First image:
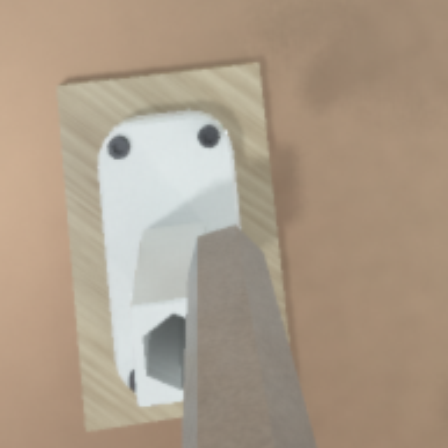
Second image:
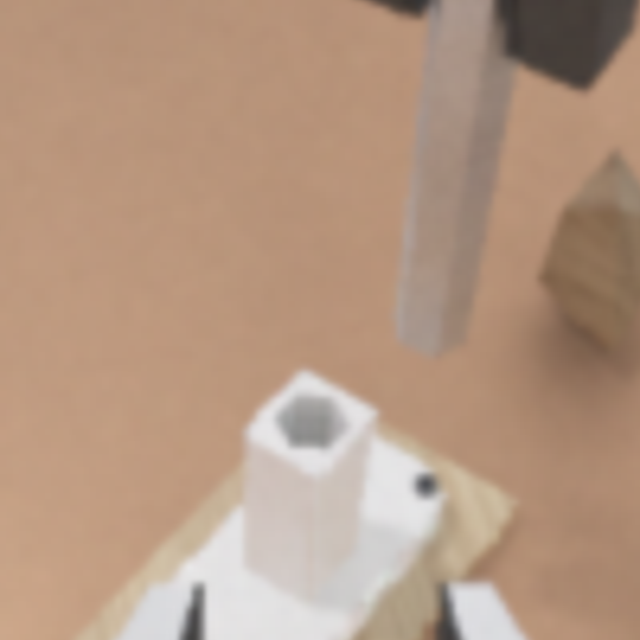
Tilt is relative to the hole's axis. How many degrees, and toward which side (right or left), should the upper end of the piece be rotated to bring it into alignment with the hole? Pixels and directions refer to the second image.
2° to the right
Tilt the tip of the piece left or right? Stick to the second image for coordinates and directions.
Left
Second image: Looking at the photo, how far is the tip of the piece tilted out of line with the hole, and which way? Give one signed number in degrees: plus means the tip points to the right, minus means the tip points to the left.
2°
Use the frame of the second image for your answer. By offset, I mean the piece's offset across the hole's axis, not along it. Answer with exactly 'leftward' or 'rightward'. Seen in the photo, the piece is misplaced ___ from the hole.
rightward
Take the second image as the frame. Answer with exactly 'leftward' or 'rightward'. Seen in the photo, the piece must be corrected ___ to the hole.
leftward
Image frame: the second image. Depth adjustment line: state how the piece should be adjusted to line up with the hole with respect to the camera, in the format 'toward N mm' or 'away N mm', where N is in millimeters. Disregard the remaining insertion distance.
toward 11.9 mm
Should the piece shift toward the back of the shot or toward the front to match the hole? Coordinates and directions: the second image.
Toward the front
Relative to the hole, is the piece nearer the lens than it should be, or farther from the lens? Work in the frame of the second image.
Farther
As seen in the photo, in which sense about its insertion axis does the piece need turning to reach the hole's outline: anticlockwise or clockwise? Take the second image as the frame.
anticlockwise
